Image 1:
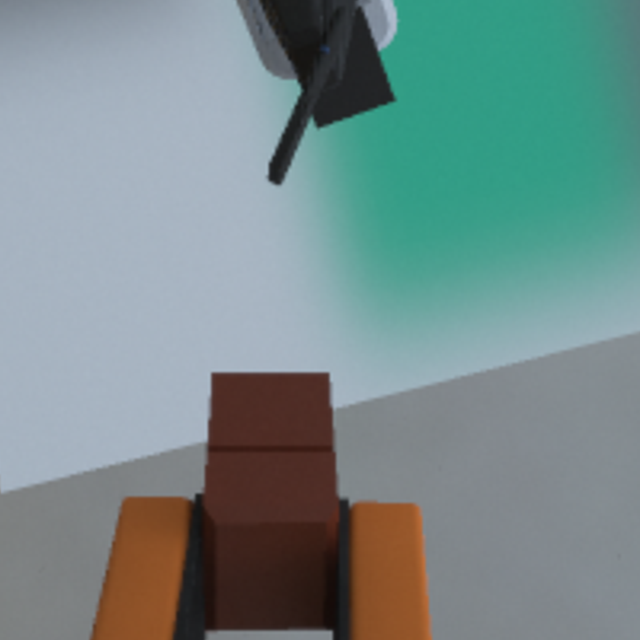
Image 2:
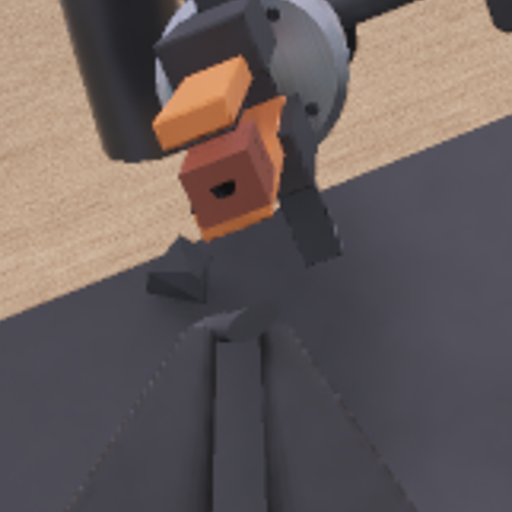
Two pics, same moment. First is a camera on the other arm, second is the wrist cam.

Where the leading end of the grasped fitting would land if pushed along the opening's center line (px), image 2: x=231, y=185
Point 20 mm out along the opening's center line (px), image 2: x=215, y=223
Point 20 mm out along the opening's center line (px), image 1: x=270, y=344
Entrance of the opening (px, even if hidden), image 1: x=270, y=431
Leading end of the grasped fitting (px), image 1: x=273, y=177
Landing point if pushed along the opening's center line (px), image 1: x=274, y=417
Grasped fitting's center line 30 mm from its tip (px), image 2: x=239, y=324

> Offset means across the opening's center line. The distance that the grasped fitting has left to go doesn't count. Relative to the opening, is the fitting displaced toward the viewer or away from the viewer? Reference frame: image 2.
Toward the viewer
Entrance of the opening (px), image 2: x=224, y=190

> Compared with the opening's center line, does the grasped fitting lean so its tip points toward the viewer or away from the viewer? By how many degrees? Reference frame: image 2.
Away, 31°
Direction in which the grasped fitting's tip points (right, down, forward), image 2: [-0.27, 0.16, 0.95]

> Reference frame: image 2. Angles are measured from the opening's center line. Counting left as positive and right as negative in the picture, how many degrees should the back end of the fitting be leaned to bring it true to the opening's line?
9°

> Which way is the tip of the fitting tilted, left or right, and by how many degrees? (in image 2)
Left, 9 degrees
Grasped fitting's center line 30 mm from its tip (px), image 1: x=329, y=48
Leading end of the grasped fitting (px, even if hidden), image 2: x=196, y=332

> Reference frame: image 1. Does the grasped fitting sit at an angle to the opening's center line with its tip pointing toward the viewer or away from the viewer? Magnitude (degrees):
Away, 27°

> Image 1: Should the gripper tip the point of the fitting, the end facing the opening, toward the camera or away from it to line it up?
Toward the camera
